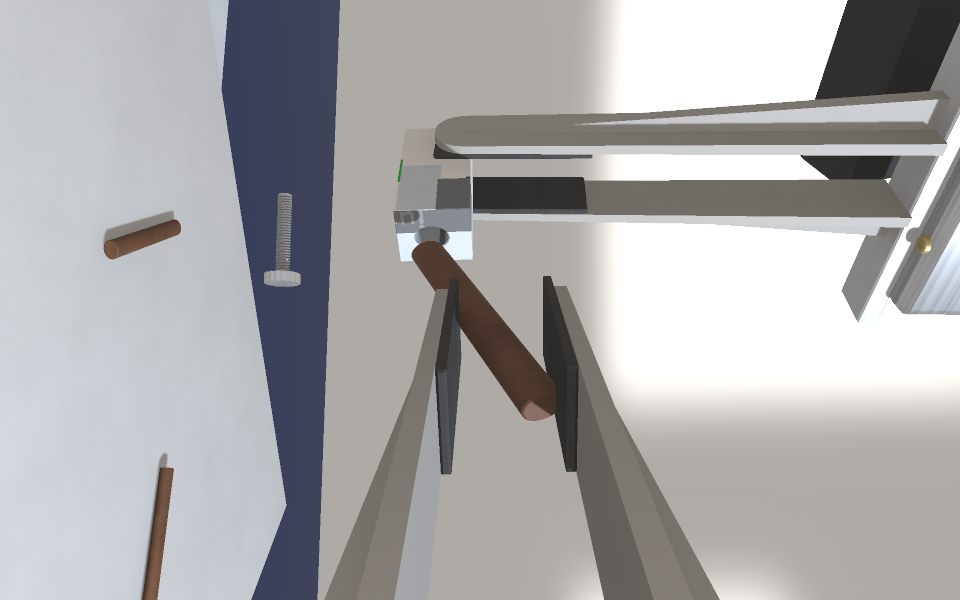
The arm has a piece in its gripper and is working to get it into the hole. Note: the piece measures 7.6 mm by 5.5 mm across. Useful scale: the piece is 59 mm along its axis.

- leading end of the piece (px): (427, 251)
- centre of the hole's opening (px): (431, 237)
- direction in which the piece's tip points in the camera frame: [-0.37, -0.47, 0.80]
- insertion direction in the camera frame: [0.00, -0.68, 0.74]
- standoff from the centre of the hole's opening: 10.2 mm
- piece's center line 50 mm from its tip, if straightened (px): (411, 434)
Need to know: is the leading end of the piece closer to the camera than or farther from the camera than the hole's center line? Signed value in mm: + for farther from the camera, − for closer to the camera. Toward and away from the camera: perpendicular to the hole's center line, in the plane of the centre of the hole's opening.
-3.8
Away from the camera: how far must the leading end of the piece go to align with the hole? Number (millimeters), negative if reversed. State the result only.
3.8
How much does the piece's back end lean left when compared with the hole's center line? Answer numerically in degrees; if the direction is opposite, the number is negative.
-20
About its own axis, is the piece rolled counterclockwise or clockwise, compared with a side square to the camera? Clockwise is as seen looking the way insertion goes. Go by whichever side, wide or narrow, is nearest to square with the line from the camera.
clockwise
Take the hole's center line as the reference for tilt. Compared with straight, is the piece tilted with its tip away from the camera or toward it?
It's tilted with its tip away from the camera.
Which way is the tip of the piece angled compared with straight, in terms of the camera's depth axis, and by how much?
Away from the camera, 15°
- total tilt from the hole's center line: 25°
